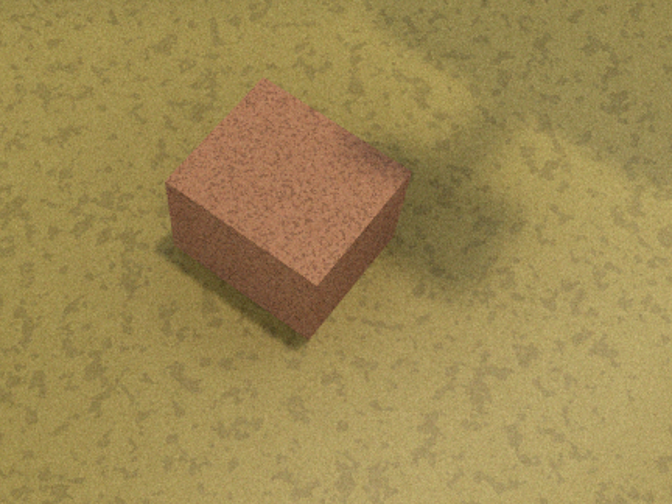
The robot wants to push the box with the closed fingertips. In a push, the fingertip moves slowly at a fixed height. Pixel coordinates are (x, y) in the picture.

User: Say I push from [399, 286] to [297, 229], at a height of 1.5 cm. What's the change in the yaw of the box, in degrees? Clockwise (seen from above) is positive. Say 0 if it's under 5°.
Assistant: 0
